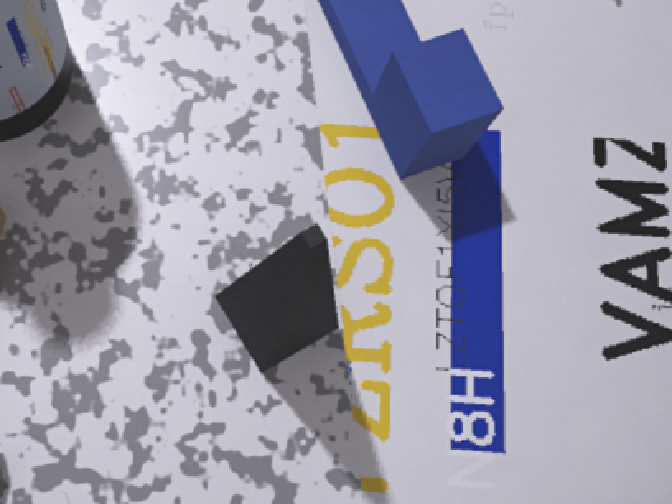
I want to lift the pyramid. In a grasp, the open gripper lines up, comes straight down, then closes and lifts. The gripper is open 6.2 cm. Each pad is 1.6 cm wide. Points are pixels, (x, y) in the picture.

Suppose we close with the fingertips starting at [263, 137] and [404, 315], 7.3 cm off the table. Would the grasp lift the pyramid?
Yes
